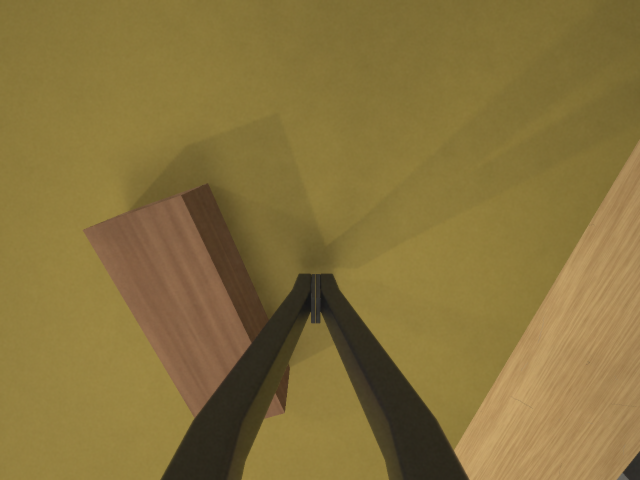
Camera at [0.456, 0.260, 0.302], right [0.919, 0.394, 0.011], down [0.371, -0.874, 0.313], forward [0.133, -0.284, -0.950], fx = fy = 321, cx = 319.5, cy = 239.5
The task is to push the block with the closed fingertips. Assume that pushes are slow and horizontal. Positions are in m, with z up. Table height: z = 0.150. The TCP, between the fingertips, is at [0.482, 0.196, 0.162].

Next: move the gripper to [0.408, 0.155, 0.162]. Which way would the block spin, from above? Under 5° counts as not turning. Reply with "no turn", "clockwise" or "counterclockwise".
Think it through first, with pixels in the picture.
The push goes from [315, 284] to [141, 302].
In the picture, it goes mostly left.
The center of mass is at [206, 312]. Projected to the push's height, it's at [209, 307].
The push's line passes above the center of mass.
Pushing left, above the center of mass, turns it counterclockwise.
Answer: counterclockwise

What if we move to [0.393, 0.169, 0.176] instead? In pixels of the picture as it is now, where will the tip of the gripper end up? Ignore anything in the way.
[96, 279]

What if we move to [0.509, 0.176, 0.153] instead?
[347, 326]

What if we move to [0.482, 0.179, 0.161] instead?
[302, 312]

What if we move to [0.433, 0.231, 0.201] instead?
[214, 193]

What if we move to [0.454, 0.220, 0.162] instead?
[277, 217]
